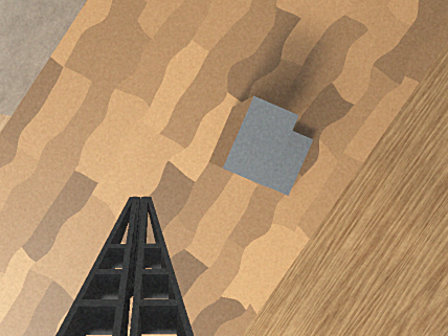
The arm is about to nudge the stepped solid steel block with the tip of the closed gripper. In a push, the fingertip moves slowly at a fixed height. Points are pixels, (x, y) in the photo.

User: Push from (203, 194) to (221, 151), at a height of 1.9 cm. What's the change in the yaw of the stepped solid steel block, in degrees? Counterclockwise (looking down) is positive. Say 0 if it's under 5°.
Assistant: -13

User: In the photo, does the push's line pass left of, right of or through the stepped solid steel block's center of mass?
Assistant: Left of it

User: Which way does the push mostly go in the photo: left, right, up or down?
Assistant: up
